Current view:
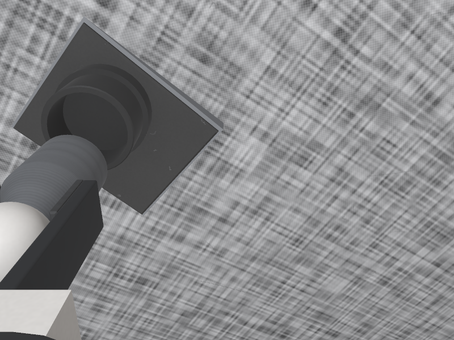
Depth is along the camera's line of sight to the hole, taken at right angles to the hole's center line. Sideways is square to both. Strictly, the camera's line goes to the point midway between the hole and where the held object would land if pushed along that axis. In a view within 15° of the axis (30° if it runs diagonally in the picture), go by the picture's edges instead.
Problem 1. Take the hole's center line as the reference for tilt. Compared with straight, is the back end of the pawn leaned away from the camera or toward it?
Toward the camera
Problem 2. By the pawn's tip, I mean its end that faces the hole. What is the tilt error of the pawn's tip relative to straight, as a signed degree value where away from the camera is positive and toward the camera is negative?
+3°
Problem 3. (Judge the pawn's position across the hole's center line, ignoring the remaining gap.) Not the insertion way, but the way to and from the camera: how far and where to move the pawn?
7.2 mm closer to the camera
